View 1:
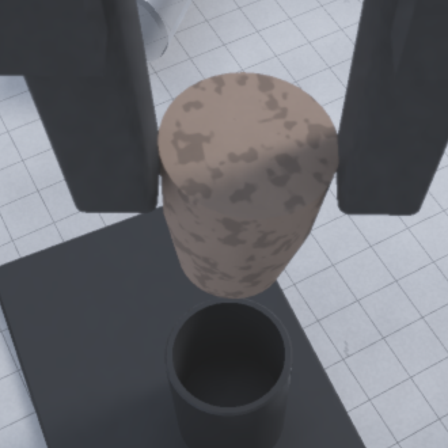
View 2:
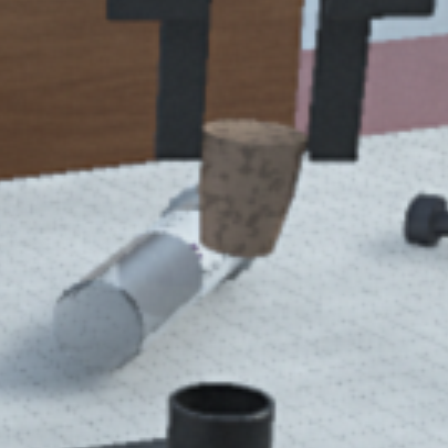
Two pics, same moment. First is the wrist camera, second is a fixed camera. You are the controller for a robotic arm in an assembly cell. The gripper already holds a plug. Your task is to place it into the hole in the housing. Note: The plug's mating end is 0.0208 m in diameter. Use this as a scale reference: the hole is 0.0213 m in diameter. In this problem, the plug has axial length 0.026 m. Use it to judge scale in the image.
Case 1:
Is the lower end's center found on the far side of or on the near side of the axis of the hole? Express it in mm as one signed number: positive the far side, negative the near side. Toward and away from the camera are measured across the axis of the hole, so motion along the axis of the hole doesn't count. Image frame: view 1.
0.8

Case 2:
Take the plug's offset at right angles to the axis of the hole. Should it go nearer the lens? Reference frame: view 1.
Yes

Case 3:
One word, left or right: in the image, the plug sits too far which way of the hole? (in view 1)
right

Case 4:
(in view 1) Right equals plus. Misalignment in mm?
1.1 mm

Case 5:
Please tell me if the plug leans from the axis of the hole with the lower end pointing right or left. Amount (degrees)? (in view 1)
5° left

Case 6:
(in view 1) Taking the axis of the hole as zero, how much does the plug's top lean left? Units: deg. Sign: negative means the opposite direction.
-5
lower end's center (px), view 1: (232, 249)
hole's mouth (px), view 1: (228, 353)
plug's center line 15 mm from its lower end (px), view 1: (241, 193)
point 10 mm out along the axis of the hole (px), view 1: (227, 330)
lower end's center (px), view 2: (236, 246)
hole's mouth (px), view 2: (221, 399)
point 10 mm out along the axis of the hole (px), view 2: (224, 359)
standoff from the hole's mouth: 37.1 mm
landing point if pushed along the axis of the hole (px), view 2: (226, 398)
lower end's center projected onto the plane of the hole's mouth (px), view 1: (234, 348)

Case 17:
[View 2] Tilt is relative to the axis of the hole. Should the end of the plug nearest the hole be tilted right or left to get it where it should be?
right

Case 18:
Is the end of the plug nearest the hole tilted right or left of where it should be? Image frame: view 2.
left
